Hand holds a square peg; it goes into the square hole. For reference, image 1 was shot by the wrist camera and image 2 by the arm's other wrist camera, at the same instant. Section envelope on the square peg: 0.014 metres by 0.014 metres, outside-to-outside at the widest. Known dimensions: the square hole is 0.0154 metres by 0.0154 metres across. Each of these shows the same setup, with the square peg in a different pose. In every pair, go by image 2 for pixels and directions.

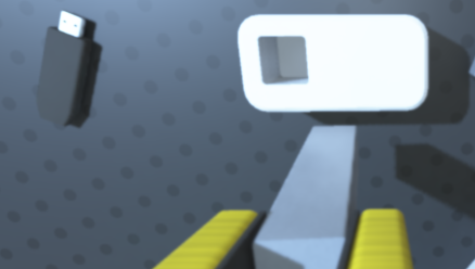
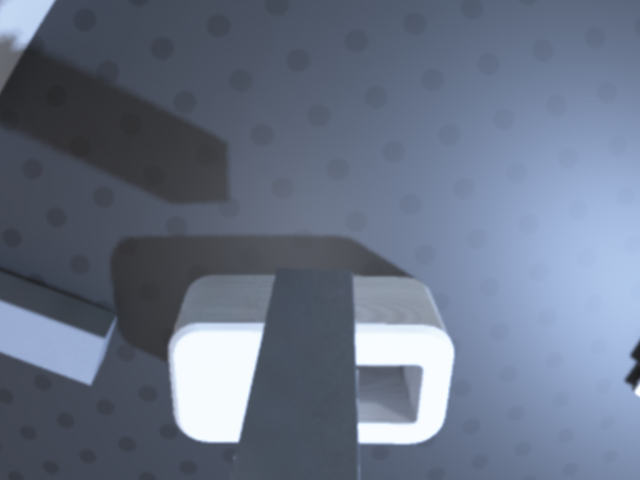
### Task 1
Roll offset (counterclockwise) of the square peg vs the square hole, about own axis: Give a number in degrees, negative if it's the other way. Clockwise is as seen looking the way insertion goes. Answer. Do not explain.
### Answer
0

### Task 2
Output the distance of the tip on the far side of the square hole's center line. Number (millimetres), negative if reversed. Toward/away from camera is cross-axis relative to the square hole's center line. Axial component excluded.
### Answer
-29
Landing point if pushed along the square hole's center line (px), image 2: [312, 282]

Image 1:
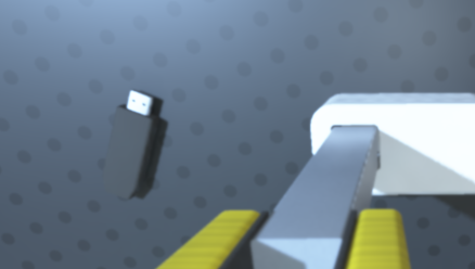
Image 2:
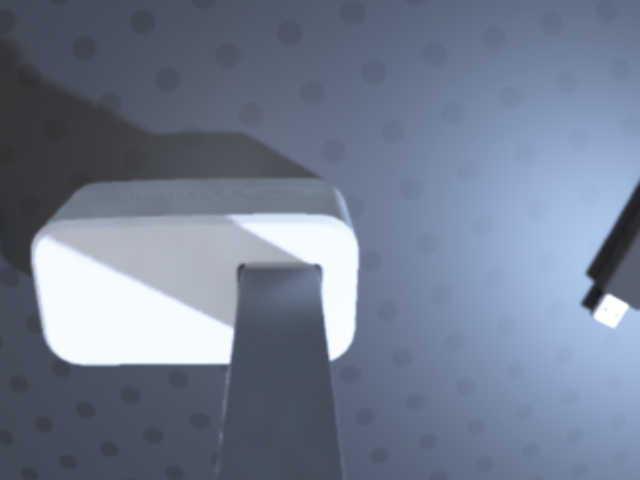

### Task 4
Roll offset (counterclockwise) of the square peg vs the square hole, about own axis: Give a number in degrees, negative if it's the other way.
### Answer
0

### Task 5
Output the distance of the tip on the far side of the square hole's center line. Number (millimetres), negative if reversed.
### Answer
0
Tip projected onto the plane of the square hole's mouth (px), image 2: [280, 301]

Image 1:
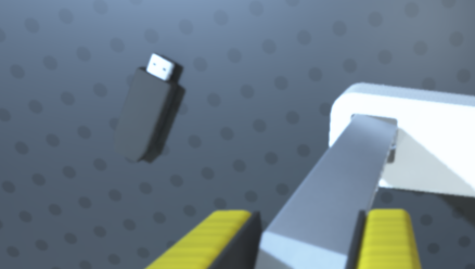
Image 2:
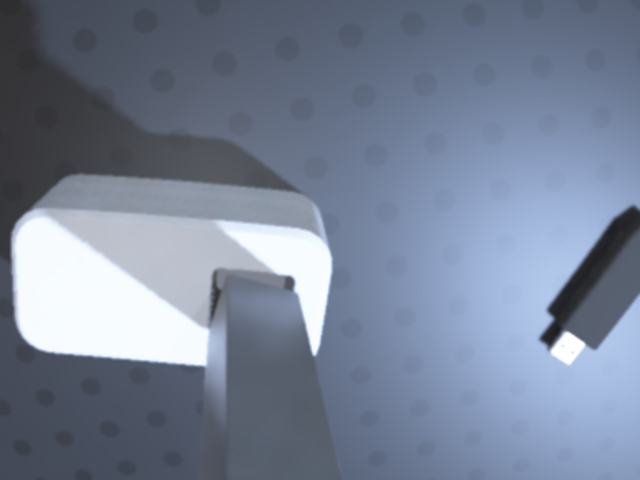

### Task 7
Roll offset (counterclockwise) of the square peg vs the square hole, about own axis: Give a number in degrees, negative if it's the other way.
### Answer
-11

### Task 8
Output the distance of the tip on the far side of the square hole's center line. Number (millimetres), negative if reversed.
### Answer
0
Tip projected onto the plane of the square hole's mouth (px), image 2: [253, 311]

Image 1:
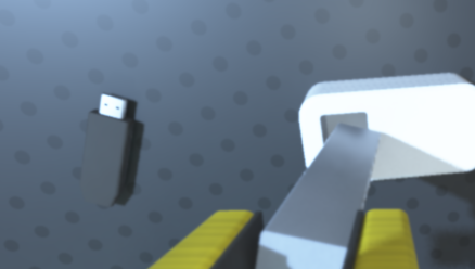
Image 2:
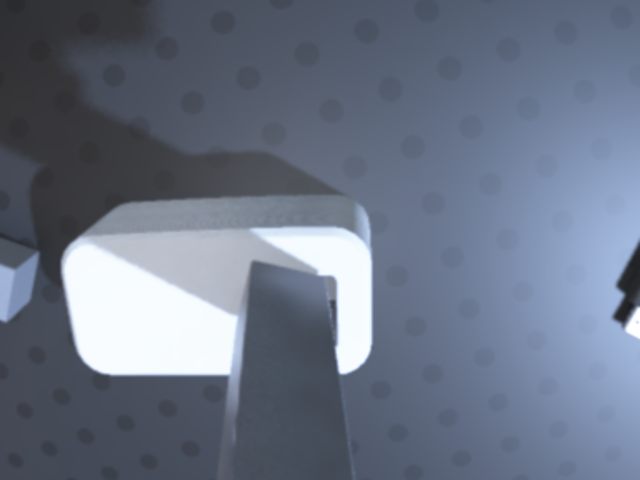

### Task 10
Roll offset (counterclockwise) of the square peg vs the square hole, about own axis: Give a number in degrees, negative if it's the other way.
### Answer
-17

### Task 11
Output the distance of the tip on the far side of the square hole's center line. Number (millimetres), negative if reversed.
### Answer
-3
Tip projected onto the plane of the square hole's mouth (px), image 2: [281, 296]

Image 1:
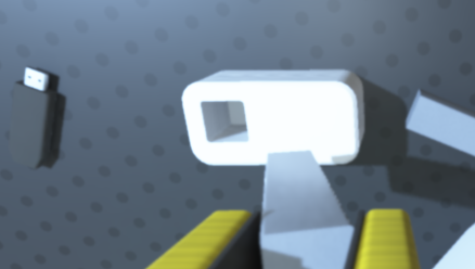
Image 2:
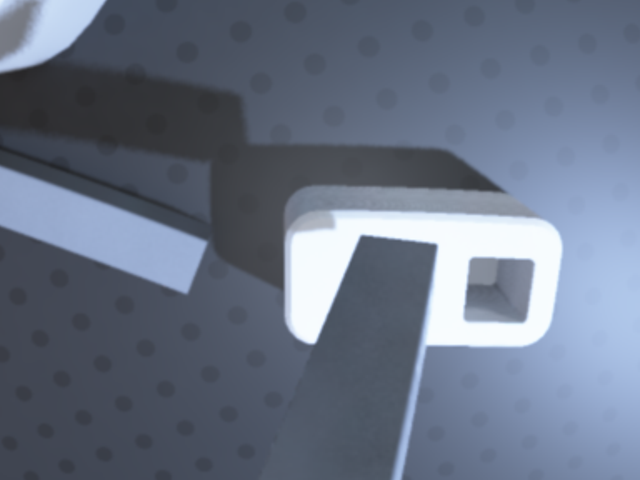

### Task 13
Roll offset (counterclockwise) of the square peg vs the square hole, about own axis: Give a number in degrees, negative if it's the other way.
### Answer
0

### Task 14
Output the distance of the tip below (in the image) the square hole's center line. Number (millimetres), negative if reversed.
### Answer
-11
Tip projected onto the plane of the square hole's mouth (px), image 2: [379, 239]

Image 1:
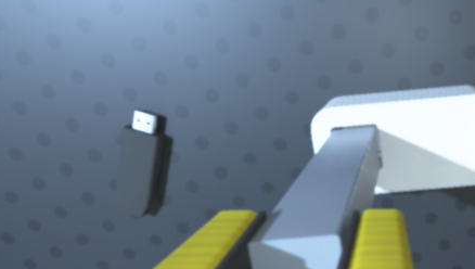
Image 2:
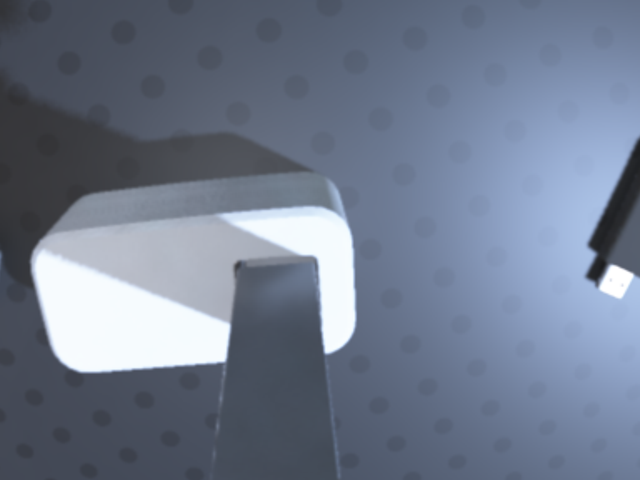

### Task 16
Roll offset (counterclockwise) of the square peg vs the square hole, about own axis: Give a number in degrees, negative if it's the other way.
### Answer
0

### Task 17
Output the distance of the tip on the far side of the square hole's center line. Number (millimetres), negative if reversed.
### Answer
0
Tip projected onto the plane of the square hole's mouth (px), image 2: [278, 296]
